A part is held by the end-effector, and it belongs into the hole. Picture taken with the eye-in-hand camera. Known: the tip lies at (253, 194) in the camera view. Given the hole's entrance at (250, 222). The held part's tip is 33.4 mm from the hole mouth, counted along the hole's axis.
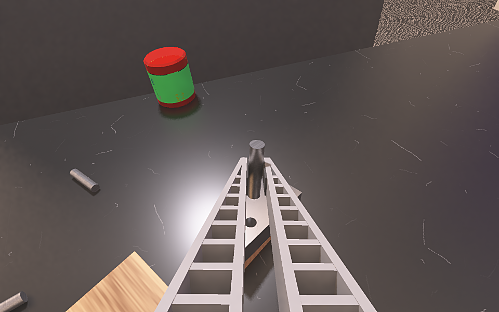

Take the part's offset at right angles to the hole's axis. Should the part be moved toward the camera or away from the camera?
away from the camera
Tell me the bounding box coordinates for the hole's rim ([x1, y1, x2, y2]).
[244, 217, 256, 227]
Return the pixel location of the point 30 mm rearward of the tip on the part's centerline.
(256, 151)
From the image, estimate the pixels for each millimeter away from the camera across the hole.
1.3
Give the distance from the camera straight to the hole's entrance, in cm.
18.5 cm
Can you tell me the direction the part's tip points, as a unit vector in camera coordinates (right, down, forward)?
[-0.04, 0.79, 0.61]
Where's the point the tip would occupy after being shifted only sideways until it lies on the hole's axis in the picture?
(251, 186)
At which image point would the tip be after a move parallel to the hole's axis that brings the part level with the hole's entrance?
(252, 230)
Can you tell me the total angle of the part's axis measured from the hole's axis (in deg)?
2°
